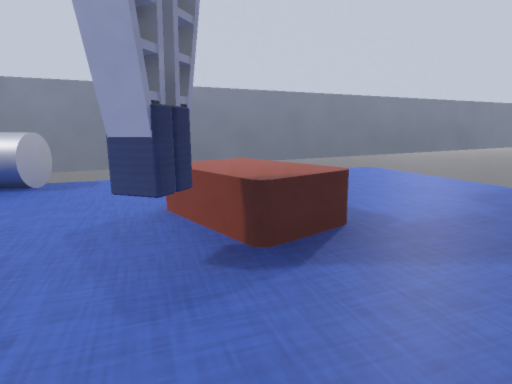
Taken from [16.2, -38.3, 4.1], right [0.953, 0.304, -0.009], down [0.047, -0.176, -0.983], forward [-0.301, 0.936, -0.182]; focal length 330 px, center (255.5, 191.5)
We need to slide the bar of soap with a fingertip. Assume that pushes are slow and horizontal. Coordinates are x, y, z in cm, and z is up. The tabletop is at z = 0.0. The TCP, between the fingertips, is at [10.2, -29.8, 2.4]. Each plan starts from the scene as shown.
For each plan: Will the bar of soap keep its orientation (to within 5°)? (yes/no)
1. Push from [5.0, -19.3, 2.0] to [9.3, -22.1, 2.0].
yes
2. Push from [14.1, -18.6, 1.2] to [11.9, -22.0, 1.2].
yes
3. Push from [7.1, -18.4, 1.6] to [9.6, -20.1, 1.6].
no
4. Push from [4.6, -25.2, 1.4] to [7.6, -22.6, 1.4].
no
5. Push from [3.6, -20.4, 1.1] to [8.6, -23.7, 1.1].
no
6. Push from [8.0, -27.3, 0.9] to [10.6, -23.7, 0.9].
yes
